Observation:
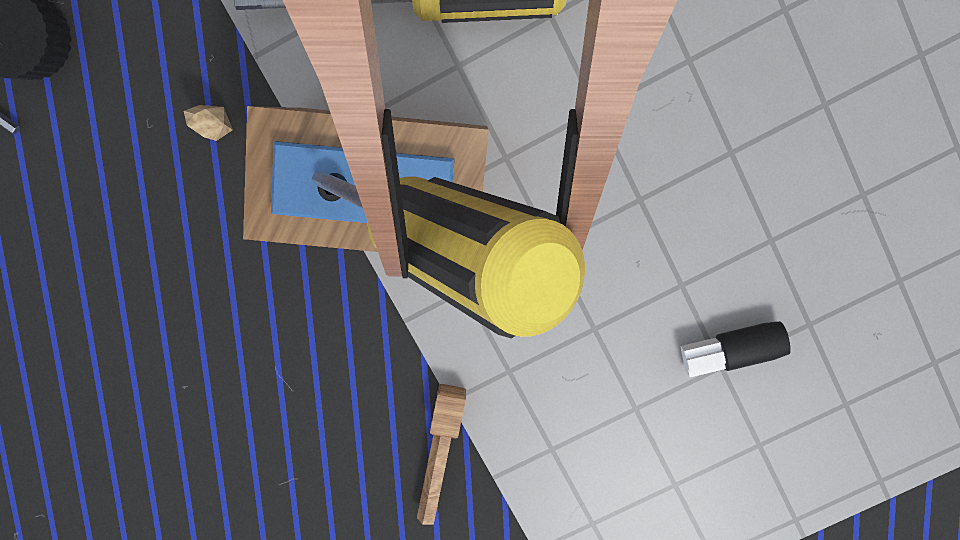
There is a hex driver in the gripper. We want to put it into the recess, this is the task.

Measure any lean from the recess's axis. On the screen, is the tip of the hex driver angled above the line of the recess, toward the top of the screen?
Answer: Yes
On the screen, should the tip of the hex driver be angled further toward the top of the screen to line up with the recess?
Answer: No
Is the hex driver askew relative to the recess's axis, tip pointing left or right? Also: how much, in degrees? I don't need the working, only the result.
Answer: 27° left
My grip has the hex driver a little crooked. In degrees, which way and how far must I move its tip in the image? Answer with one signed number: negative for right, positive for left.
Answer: -27°
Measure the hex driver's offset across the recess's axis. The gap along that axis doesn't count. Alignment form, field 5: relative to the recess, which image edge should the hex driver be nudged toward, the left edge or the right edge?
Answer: Right edge
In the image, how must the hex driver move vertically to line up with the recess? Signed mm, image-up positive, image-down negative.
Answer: -3.3 mm
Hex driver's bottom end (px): [318, 178]
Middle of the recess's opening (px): [330, 188]
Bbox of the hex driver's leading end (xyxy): [311, 171, 325, 184]
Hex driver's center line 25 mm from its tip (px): [345, 190]
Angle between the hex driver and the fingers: 56°
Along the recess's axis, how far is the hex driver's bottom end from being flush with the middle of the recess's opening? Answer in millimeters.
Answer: Unclear from nearly end-on: probably 0 to 20 mm. A side view would help.
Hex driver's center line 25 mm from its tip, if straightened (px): [297, 186]
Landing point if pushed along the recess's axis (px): [321, 176]
